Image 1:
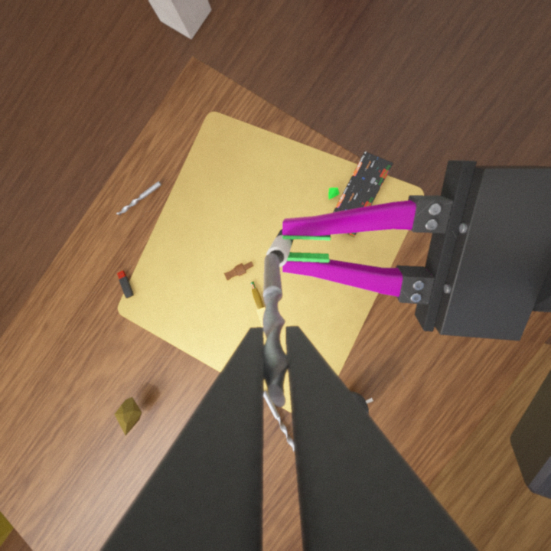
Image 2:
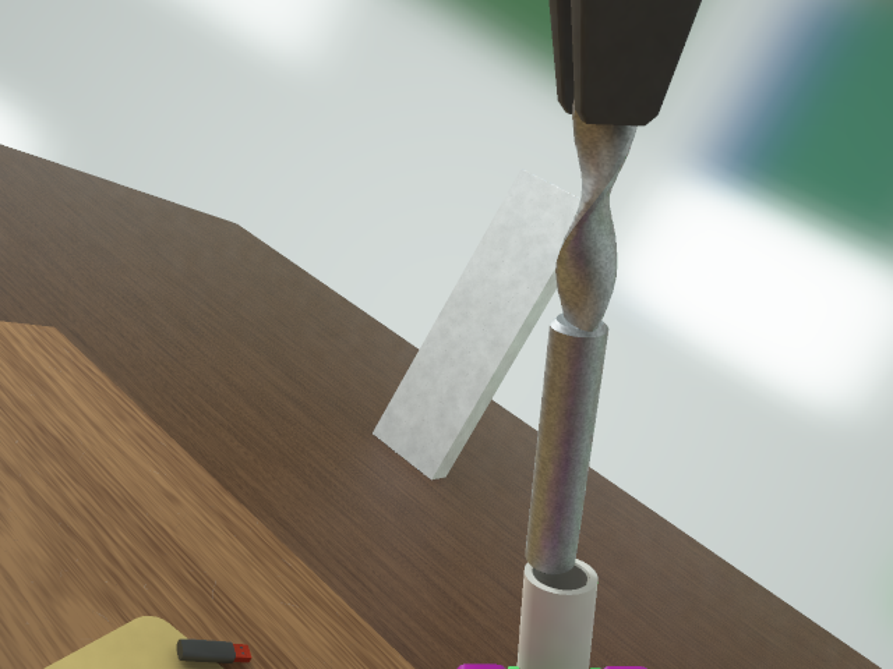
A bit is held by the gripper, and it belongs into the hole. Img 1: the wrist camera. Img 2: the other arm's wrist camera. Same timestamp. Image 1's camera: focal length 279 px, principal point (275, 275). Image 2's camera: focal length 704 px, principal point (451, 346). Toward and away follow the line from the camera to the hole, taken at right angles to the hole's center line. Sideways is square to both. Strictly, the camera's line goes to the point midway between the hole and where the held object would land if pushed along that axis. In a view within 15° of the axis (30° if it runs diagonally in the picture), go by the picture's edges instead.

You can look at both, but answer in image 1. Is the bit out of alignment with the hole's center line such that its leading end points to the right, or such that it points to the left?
Left
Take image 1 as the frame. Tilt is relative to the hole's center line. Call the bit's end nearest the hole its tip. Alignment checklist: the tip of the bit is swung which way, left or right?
left
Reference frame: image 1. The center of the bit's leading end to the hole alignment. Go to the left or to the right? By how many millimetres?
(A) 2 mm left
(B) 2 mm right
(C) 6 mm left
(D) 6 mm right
B
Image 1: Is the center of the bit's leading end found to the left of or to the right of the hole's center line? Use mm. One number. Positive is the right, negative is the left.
-2
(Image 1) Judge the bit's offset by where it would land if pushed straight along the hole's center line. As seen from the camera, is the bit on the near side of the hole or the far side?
far
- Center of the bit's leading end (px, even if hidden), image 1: (271, 259)
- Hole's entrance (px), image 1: (276, 257)
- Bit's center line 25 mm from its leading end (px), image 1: (272, 278)
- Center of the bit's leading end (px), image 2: (549, 560)
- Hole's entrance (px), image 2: (560, 573)
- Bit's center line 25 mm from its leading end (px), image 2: (566, 428)
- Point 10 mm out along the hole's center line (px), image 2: (565, 516)
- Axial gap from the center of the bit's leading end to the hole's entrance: 1 mm
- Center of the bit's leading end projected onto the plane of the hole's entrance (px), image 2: (549, 564)
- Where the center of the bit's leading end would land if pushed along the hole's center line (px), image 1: (271, 259)
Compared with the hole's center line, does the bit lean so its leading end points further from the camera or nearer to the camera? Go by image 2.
Further
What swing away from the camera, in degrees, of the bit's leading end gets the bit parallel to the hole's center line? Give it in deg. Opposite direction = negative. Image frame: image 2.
-10
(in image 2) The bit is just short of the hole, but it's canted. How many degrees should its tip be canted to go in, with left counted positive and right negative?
-2°
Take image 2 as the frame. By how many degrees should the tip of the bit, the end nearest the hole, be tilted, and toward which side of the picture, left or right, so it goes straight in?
2° to the right
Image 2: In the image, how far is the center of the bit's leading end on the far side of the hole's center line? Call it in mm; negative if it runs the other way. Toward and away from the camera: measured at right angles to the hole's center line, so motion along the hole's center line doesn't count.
+2
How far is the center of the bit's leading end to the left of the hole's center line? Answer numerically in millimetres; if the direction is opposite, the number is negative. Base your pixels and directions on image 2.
+2
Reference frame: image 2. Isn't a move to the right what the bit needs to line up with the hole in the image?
Yes
